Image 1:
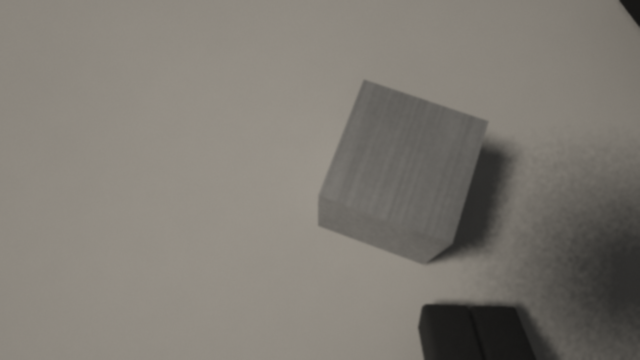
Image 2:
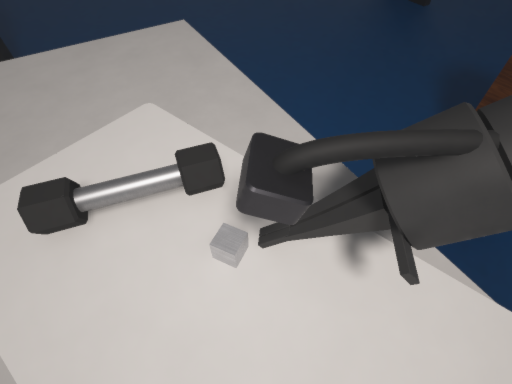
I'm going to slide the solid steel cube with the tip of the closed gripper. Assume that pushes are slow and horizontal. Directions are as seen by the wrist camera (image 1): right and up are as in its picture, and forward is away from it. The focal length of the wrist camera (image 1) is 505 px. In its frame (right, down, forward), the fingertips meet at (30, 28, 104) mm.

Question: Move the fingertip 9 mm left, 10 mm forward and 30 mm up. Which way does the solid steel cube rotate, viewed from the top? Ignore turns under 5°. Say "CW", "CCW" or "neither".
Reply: CCW
